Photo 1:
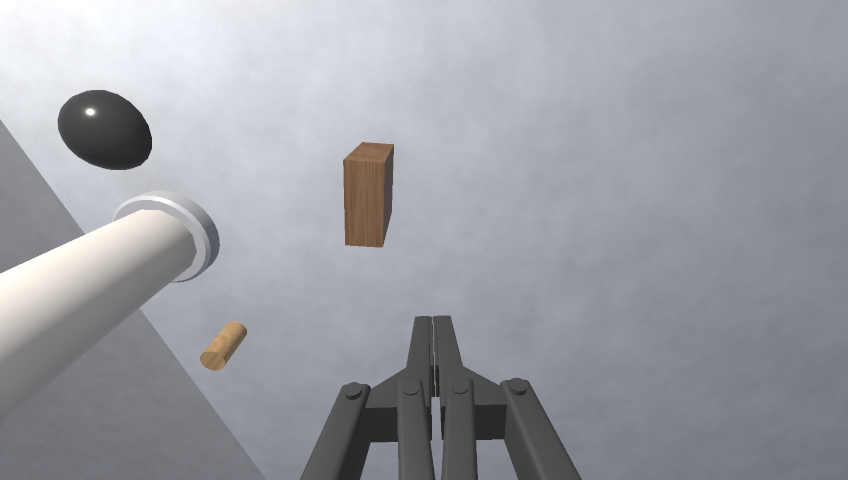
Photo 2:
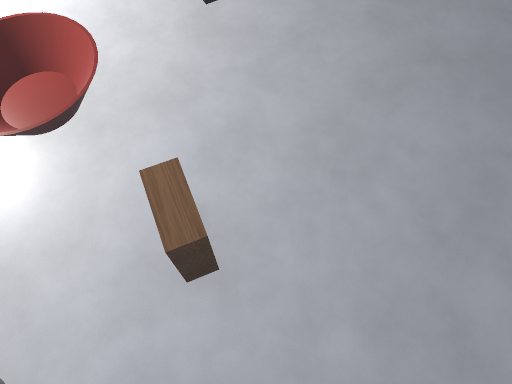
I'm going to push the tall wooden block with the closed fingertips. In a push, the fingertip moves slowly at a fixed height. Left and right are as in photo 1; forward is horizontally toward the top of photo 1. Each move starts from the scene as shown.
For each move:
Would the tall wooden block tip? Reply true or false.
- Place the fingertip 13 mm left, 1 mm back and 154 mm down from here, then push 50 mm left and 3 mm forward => true
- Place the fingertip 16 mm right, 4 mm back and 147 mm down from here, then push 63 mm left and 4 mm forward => true
